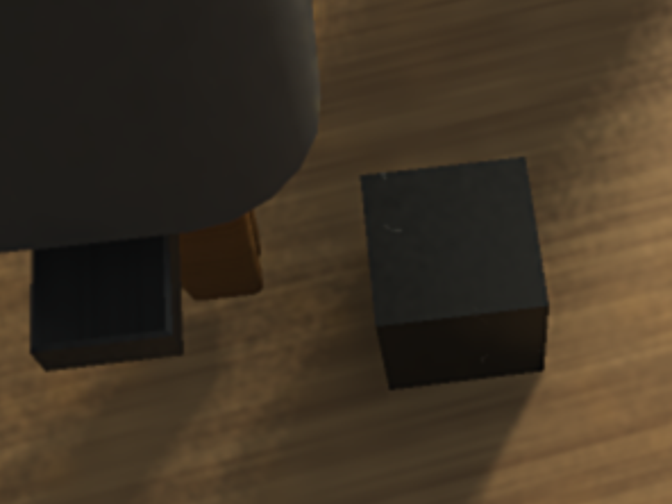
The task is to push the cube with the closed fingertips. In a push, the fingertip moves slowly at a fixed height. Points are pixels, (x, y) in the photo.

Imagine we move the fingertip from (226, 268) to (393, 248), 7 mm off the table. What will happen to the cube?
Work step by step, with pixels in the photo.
In the photo, it goes mostly right.
The center of mass is at (455, 276). Projected to the push's height, it's at (456, 293).
The push's line passes above the center of mass.
Pushing right, above the center of mass, turns it clockwise.
Answer: It slides, and turns clockwise by about 10° (seen from above).
